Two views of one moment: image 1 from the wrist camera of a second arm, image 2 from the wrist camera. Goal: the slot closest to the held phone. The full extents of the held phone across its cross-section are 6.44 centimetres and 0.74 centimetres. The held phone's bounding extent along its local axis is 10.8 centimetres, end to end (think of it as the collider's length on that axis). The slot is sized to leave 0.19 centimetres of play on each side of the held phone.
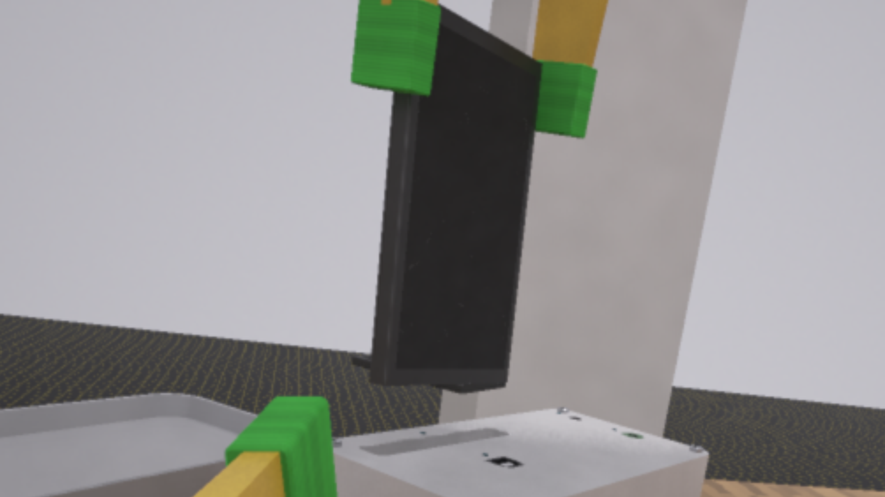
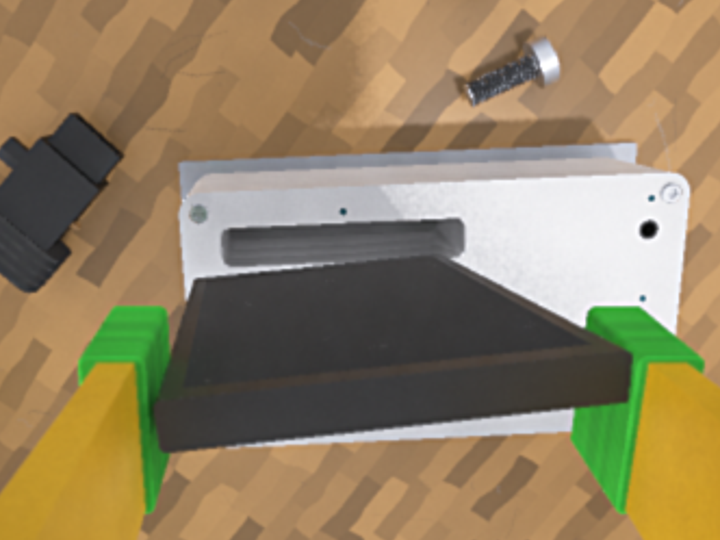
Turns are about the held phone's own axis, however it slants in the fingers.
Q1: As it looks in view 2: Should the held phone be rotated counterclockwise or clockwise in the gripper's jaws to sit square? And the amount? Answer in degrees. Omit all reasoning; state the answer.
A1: Clockwise, 5 deg

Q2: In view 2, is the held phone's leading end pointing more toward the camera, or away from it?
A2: Away

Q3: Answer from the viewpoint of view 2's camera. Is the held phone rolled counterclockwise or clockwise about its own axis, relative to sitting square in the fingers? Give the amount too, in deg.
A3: Counterclockwise, 5 deg

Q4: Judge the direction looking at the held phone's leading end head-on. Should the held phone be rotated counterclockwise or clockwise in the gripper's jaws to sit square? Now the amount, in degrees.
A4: Counterclockwise, 5 deg

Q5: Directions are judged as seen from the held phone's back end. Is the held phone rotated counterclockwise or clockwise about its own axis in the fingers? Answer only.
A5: Counterclockwise
